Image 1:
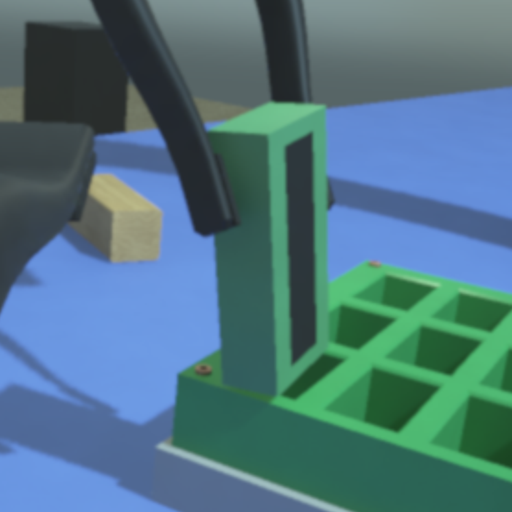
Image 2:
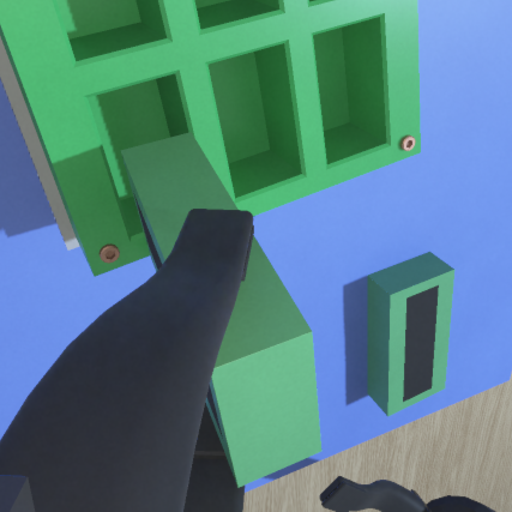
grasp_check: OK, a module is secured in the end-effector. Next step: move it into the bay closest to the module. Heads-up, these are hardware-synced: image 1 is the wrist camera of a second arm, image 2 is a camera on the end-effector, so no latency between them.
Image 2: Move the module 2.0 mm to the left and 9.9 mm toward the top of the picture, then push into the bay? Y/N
No. Swing the module's back end 5° to the right and 7° toward the top of the picture, pivoting on its tip. Then make that move, and slide it straight in.
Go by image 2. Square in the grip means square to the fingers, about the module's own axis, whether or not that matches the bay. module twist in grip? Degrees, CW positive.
-10°
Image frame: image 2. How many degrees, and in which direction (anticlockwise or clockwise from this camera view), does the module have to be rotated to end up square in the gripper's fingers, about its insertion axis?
10°, clockwise
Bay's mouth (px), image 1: (288, 366)
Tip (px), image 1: (277, 365)
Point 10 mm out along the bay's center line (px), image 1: (292, 335)
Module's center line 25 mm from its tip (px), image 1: (274, 284)
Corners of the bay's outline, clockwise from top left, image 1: (226, 377), (284, 339), (346, 356), (293, 398)
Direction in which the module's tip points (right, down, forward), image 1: [0.07, 0.92, 0.38]
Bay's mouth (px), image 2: (153, 159)
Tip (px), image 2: (170, 198)
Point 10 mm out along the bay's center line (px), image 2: (165, 173)
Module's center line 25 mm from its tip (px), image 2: (197, 256)
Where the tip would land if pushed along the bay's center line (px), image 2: (165, 192)
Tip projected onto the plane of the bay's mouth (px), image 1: (276, 377)
